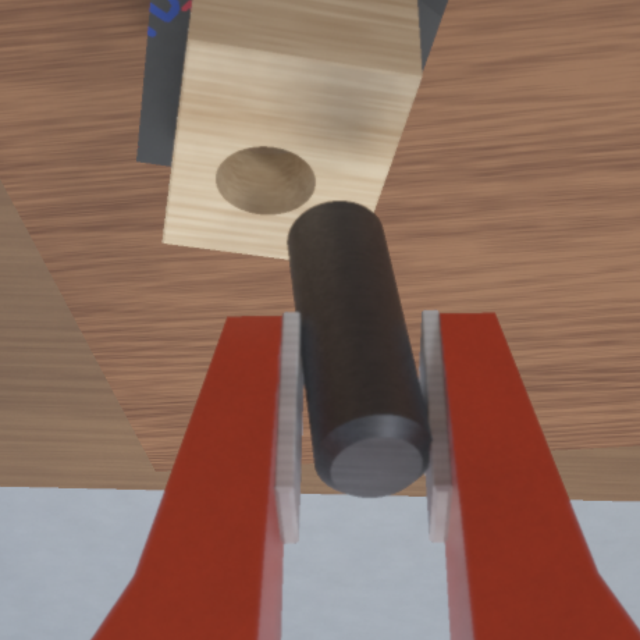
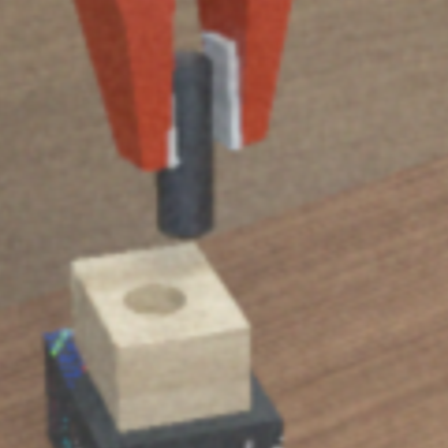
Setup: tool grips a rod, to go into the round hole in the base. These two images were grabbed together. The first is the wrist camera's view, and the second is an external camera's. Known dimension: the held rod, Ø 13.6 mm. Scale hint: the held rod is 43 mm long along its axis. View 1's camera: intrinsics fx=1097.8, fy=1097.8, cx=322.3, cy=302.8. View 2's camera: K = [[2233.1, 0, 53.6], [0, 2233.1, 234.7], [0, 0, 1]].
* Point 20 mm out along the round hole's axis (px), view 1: [260, 288]
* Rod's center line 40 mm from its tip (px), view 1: [373, 449]
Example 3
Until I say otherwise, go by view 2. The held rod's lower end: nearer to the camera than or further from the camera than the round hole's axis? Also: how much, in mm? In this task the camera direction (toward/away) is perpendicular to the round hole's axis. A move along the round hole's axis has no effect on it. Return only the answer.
Further, 8 mm
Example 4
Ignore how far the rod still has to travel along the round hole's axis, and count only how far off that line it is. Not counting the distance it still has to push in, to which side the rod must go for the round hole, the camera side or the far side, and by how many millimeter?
To the camera side, 8 mm.
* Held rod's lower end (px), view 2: [185, 234]
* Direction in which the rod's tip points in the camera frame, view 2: [0.02, 0.97, 0.25]
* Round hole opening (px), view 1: [265, 181]
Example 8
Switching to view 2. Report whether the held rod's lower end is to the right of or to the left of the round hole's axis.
Right
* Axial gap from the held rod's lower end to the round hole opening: 13 mm
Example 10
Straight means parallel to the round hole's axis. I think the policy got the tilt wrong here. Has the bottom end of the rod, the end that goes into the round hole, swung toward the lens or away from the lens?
toward
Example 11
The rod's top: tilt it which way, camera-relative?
Toward the camera.
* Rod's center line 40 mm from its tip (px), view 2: [183, 66]
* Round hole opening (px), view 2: [154, 300]
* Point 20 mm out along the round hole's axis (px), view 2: [153, 224]
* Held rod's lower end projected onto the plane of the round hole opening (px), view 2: [185, 282]
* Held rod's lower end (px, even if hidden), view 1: [334, 232]
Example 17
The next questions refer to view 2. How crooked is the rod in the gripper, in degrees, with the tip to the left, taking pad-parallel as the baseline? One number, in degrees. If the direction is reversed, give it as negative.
7
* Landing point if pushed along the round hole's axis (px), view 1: [334, 164]
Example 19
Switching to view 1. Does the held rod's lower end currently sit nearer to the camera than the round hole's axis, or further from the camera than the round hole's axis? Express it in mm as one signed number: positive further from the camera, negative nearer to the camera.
-4
